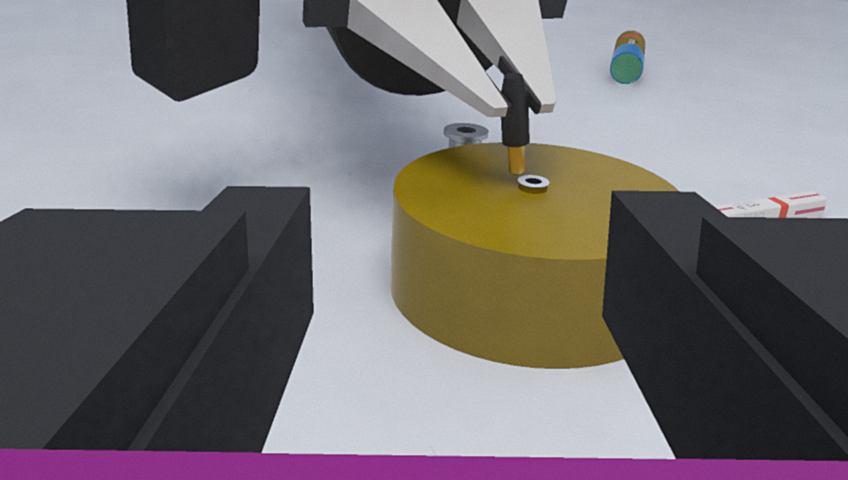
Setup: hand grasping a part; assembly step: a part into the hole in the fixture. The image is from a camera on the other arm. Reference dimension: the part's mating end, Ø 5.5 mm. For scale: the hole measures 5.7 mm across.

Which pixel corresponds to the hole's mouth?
(533, 181)

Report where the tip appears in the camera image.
(517, 172)

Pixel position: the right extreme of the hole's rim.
(542, 181)

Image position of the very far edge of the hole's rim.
(533, 177)

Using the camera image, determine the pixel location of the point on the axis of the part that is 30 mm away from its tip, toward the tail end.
(513, 85)

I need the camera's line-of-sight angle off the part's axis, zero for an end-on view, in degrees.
65 degrees

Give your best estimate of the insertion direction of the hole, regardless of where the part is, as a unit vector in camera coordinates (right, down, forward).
[-0.05, 0.89, 0.45]

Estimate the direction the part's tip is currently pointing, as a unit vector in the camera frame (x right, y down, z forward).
[0.09, 0.87, 0.49]

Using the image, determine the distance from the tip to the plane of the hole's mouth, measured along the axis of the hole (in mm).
2 mm

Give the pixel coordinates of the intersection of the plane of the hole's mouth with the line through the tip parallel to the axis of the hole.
(516, 177)

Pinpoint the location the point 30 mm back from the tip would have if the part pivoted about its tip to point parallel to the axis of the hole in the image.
(526, 84)

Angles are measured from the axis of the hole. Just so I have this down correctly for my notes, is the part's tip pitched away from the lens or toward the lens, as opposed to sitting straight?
Away

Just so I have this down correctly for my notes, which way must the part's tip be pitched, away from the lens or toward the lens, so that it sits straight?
Toward

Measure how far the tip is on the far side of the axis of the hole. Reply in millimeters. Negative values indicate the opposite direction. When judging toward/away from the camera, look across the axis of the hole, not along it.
+2

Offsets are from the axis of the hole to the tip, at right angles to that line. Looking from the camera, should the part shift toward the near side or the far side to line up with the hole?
Near side

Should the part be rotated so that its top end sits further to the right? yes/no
yes
